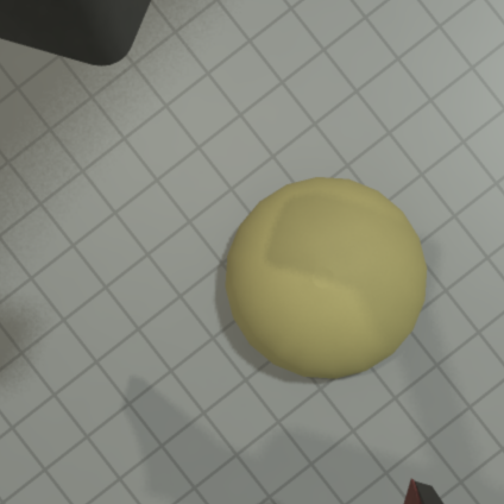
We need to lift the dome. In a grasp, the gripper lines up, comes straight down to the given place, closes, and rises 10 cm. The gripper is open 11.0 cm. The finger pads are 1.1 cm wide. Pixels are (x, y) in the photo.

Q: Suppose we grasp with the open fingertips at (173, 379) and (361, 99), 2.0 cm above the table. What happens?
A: It slips out of the fingers as they lift.
